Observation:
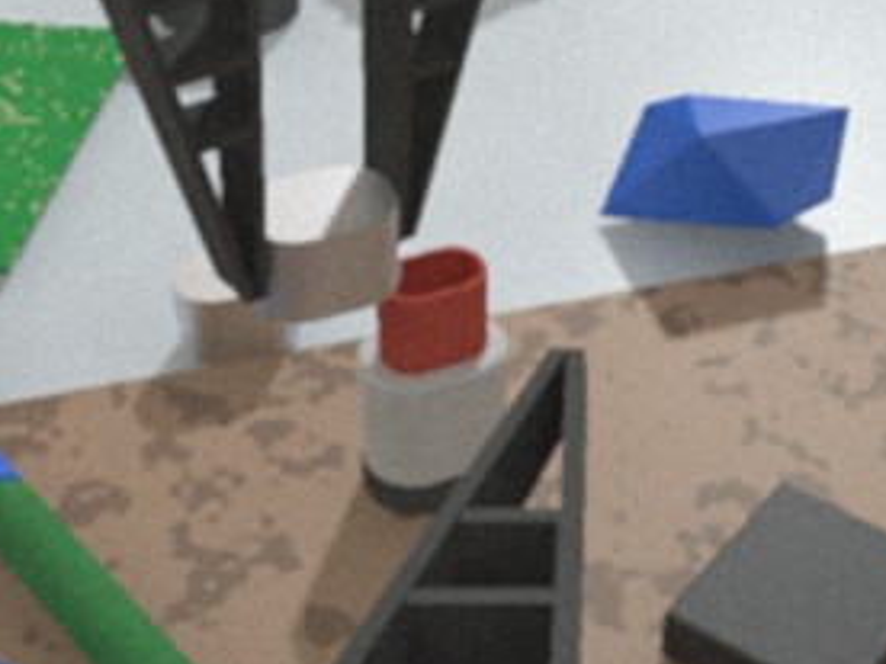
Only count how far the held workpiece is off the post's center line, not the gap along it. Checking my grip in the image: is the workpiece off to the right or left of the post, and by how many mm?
Left, 15.4 mm
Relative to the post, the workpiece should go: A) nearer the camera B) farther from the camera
B
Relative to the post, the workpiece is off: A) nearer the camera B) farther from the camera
A
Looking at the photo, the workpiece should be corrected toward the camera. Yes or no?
No
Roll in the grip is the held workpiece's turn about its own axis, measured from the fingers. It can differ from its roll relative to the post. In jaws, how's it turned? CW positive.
+14°
